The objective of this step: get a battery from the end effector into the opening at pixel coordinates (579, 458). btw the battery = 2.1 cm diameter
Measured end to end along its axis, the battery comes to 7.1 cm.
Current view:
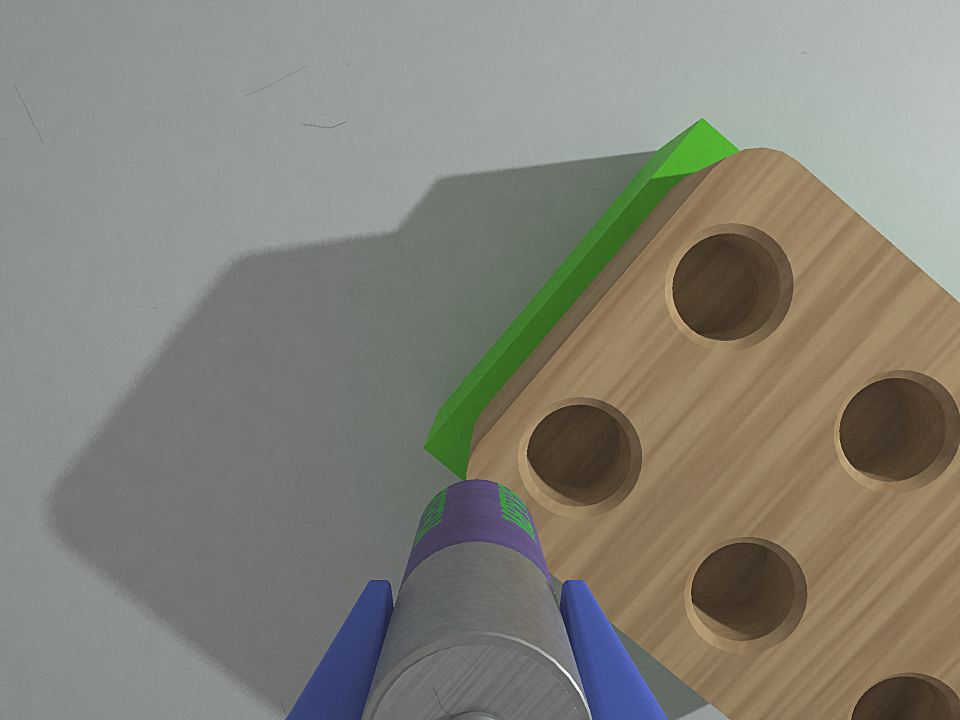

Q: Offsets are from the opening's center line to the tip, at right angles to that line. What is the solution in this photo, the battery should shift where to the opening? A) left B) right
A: B
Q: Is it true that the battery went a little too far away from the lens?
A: Yes
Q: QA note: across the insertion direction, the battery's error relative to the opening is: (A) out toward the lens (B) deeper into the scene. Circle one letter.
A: B
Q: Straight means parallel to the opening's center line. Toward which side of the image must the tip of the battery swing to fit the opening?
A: Right
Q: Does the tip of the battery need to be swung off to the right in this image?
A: Yes.
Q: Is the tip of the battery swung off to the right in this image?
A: No.
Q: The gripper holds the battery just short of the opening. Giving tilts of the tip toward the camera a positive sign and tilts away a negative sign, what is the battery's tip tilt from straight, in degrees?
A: -4.3°
